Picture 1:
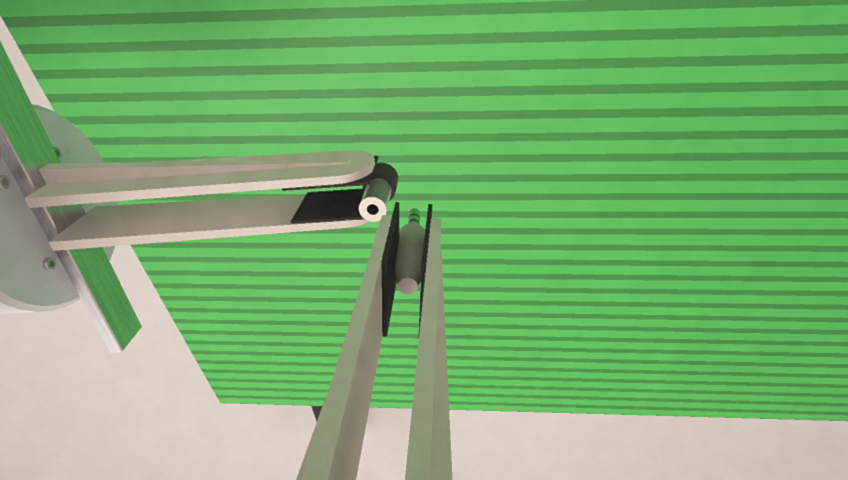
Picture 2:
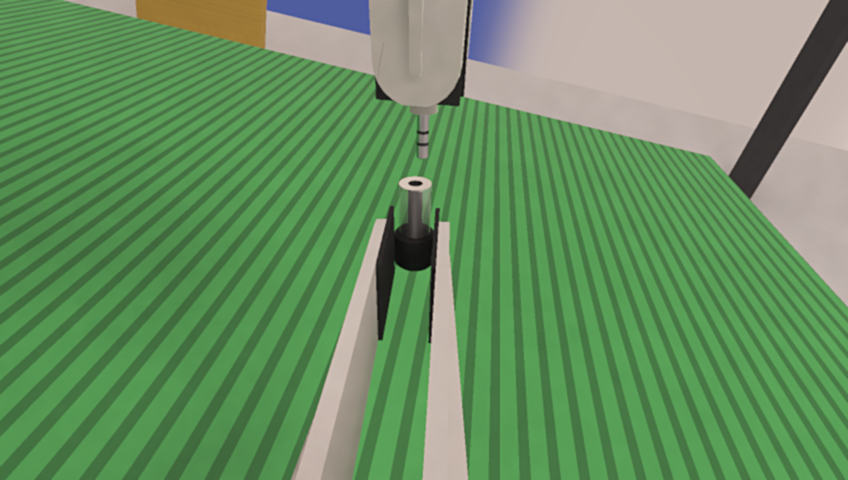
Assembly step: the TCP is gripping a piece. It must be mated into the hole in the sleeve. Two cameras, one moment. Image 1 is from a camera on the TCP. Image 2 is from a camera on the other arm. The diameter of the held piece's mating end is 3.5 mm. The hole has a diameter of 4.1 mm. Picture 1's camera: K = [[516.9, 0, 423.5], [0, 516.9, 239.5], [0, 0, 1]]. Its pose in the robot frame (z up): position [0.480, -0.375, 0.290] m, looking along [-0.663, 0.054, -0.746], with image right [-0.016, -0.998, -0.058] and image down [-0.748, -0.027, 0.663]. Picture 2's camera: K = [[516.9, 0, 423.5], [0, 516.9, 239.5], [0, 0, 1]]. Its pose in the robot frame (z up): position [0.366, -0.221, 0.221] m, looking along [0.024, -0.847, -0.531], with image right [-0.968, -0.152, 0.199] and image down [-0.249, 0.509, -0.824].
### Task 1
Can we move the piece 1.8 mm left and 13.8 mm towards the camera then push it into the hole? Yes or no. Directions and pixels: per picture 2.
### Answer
Yes. It's already straight, so go ahead.
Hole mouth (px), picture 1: x=372, y=209
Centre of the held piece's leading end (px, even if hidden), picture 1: x=414, y=212
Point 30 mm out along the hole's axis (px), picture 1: x=357, y=260
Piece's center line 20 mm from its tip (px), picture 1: x=411, y=245
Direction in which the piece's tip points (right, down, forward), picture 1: [0.03, -0.52, 0.85]
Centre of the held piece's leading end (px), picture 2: x=422, y=158
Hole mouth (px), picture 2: x=415, y=183
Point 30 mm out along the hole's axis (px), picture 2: x=416, y=72
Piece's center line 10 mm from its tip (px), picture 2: x=422, y=125
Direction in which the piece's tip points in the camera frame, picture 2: [-0.03, 0.87, 0.49]
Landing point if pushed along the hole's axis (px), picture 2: x=422, y=163
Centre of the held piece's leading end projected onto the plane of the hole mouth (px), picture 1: x=415, y=209
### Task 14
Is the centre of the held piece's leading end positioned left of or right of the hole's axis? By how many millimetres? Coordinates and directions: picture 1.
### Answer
13.5 mm right
